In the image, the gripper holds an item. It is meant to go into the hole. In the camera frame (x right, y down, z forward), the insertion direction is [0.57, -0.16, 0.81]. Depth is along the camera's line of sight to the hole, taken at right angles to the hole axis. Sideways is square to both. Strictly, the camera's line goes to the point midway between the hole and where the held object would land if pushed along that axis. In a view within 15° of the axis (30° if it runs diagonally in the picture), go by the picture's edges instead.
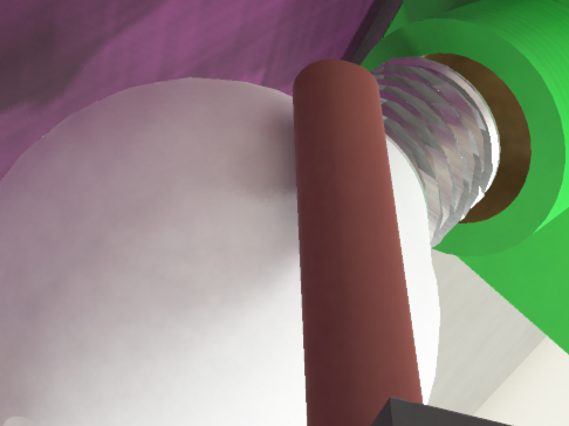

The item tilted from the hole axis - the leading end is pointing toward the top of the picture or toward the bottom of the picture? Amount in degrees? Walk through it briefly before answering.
Leading end at (425, 134)
50 mm back along its center line: (239, 284)
If it were straight, that would be at (221, 234)
The difference has a component of 52.9 px toward the bottom of the picture
At about 8.57 px/mm, that's 52.9 / 8.57 = 6.2 mm
Its tail end leans asin(6.2 / 50) = 7° that way, so its leading end points toward the top of the picture
=> 7° up
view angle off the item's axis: 34°
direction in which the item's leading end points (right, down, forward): [0.52, -0.28, 0.80]
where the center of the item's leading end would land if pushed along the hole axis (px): (437, 128)
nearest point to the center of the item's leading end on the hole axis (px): (437, 145)
